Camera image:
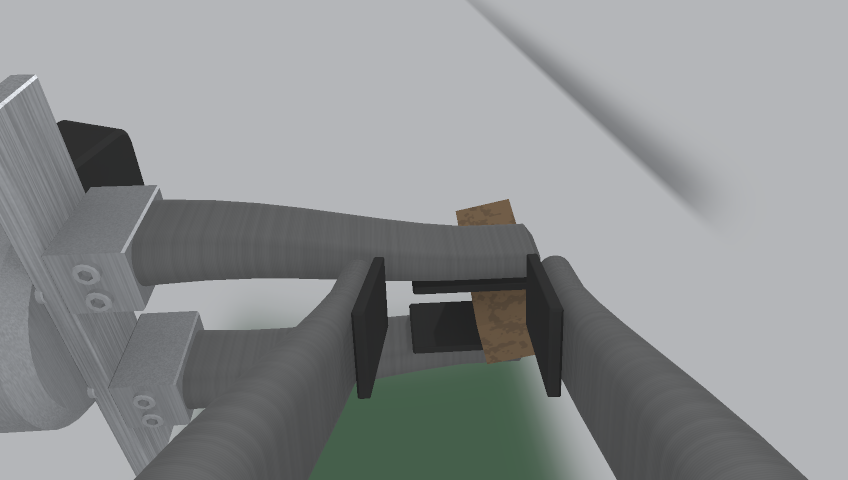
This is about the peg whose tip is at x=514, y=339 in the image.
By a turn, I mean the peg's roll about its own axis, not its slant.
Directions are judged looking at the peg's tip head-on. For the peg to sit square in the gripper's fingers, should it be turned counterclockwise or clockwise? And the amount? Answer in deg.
clockwise, 14.2 degrees
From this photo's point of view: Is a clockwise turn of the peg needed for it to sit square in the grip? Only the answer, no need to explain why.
yes
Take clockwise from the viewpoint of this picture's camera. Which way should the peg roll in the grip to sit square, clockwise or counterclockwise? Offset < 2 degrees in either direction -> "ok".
clockwise
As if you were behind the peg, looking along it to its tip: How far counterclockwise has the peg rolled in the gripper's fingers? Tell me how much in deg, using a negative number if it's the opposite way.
-14.2
